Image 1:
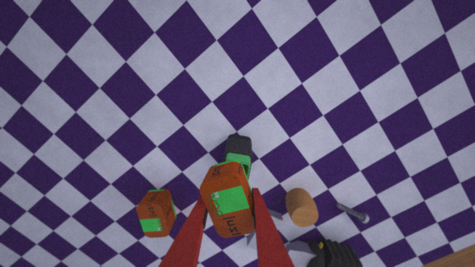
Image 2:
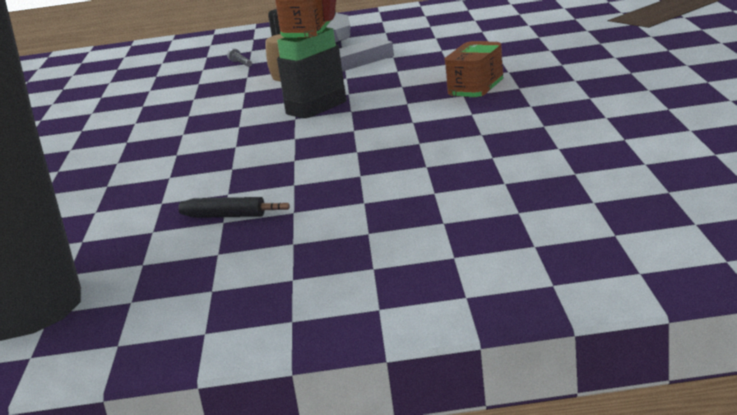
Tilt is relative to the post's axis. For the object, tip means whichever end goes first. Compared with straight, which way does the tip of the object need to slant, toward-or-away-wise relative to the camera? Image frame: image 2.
Toward the camera
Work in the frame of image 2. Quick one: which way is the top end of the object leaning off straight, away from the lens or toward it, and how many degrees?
Toward the lens, 5°
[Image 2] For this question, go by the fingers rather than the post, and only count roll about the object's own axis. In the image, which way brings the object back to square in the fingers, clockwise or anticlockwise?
clockwise
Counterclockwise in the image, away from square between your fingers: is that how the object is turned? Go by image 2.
Yes
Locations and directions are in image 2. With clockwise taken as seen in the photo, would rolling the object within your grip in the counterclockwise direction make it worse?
Yes
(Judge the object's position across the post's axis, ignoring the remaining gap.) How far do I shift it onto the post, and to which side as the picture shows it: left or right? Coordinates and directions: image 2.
2.6 mm to the left
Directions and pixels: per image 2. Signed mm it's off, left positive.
-2.6 mm
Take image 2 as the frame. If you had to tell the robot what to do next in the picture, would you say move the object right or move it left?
I'd say move it left.
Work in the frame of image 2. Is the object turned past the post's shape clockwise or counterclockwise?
counterclockwise
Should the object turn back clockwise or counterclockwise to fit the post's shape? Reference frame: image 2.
clockwise
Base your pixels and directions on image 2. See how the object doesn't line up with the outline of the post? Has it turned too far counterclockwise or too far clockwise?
counterclockwise
